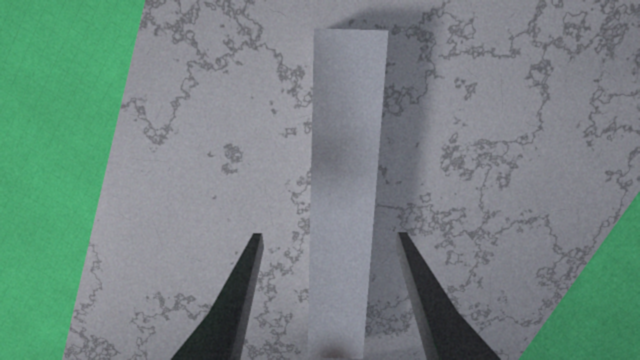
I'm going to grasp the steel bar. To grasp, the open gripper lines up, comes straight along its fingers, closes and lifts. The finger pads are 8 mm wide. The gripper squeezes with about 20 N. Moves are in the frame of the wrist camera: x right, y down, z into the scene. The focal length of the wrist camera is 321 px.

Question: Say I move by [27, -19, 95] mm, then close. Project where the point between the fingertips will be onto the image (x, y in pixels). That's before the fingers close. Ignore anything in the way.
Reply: [365, 186]

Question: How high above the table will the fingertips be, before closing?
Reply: 4 mm

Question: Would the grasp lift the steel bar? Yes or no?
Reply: No

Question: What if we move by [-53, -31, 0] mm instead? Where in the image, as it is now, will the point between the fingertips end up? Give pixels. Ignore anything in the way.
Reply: [193, 160]

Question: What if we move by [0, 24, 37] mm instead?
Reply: [327, 272]
